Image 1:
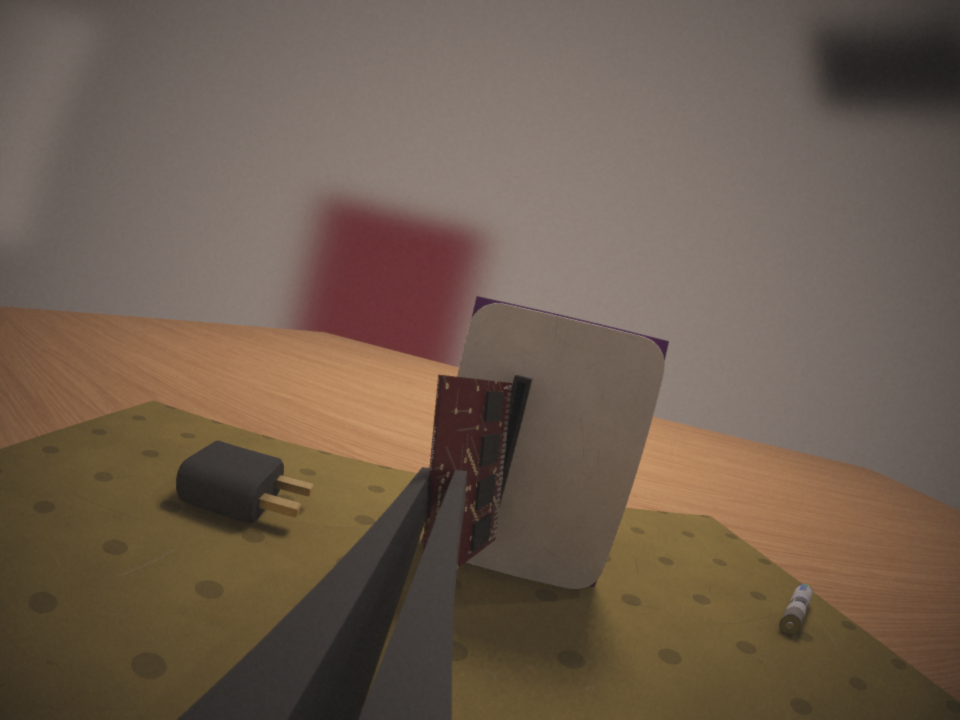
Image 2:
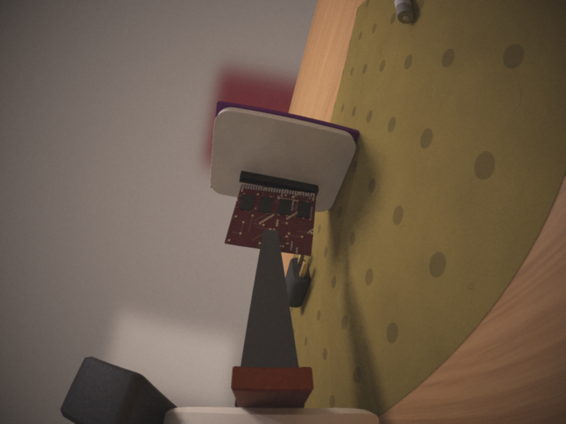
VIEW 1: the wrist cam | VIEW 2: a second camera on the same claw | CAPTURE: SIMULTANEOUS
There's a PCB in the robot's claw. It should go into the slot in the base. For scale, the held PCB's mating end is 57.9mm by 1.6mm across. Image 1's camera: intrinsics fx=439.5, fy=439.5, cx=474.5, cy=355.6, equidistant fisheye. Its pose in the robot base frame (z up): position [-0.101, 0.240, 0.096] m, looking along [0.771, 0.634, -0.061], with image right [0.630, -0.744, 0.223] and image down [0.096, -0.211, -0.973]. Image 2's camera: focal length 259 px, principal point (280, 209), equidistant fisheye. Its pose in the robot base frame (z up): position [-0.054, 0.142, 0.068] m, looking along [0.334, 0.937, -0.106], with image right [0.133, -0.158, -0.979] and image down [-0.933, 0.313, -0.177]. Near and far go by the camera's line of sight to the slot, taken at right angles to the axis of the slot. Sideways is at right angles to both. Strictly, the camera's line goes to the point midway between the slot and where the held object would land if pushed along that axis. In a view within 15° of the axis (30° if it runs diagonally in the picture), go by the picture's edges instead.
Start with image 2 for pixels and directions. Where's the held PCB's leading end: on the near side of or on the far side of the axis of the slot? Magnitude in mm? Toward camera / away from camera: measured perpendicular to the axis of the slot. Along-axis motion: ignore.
0.3 mm to the near side
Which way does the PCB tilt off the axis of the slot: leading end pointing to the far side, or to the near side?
near side
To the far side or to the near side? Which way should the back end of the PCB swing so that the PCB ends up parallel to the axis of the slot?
near side
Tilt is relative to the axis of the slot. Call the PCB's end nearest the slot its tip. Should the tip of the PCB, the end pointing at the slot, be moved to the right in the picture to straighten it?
No
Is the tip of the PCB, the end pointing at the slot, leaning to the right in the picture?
Yes
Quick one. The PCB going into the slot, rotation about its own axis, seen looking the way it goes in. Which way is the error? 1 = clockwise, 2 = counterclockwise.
2
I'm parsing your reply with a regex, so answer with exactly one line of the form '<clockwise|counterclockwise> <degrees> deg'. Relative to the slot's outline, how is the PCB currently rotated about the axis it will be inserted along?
counterclockwise 9 deg
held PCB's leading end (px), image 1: (502, 463)
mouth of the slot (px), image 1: (502, 460)
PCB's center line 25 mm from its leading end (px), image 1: (473, 474)
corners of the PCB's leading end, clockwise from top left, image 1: (507, 385), (512, 385), (495, 537), (491, 536)
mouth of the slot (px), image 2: (279, 186)
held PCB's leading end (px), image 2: (278, 189)
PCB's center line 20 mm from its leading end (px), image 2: (274, 210)
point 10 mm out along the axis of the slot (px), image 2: (278, 193)
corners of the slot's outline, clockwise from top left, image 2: (241, 177), (316, 191), (315, 194), (241, 180)
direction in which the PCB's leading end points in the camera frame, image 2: [0.14, -0.81, 0.57]
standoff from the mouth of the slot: 4.5 mm
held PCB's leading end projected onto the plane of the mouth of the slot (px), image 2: (278, 185)
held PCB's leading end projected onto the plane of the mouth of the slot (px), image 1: (503, 460)
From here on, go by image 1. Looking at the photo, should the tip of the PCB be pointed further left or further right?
It should be pointed further left.
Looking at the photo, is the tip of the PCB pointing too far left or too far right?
It's pointing too far right.
